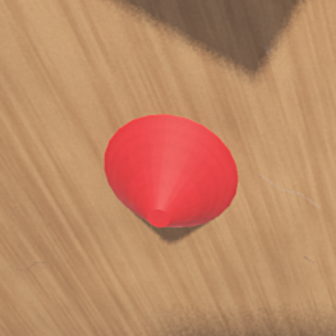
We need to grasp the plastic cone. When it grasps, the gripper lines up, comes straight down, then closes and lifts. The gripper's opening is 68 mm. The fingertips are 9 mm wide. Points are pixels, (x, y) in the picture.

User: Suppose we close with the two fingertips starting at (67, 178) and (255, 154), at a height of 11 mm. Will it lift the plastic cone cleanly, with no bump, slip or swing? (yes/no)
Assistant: no
